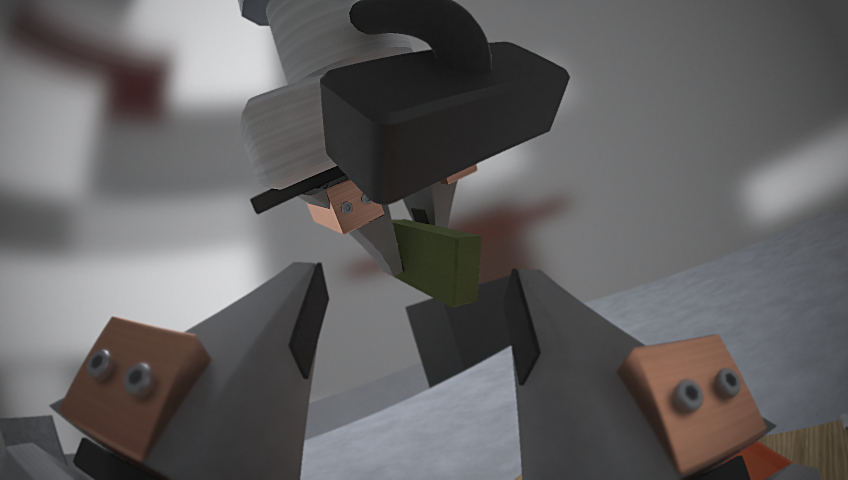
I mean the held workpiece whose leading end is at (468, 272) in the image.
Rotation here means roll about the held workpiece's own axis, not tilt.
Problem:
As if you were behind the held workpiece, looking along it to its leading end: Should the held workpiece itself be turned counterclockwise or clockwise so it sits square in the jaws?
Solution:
Clockwise

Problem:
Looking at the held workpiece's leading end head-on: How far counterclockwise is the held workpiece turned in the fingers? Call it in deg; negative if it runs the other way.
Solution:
-22
